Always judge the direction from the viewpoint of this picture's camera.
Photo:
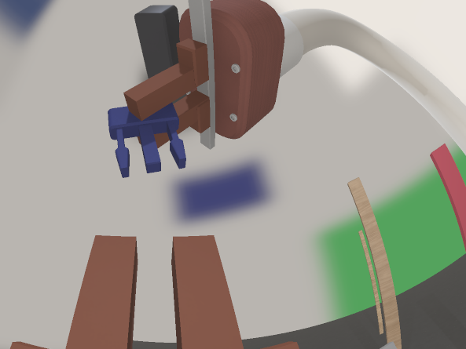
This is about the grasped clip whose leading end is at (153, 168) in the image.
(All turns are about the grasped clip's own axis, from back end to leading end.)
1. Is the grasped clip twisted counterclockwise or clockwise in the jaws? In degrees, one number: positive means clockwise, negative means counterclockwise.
8
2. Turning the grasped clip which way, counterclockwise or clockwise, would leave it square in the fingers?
counterclockwise
